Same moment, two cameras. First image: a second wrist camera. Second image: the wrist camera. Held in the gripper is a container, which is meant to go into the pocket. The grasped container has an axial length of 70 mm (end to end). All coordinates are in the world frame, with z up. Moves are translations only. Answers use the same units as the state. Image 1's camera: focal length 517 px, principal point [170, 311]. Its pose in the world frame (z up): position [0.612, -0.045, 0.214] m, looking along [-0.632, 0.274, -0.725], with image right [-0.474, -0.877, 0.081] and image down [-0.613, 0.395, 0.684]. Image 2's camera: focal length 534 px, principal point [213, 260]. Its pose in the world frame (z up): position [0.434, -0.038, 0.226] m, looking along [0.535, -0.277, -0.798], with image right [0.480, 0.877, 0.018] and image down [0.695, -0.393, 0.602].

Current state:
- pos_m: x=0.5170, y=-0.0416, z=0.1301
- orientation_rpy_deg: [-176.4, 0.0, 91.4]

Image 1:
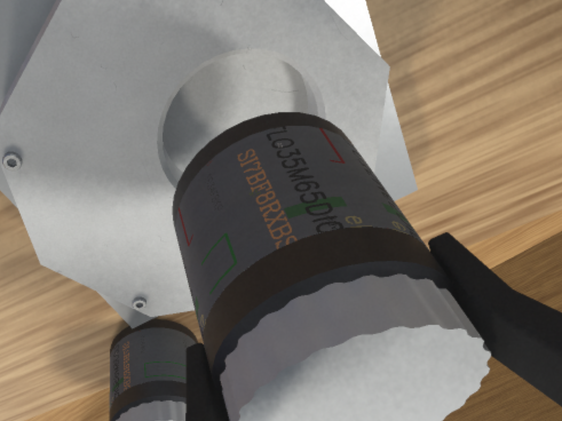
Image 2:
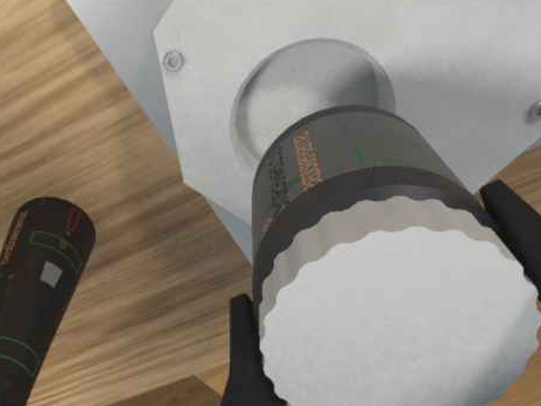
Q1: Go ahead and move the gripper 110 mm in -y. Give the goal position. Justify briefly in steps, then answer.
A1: Now at x=0.5170, y=-0.0416, z=0.1301
Move by x=0.0000, y=-0.1100, z=0.0000
x: 0.5170 + 0.0000 = 0.5170
y: -0.0416 - 0.1100 = -0.1516
z: 0.1301 + 0.0000 = 0.1301
So: x=0.5170, y=-0.1516, z=0.1301
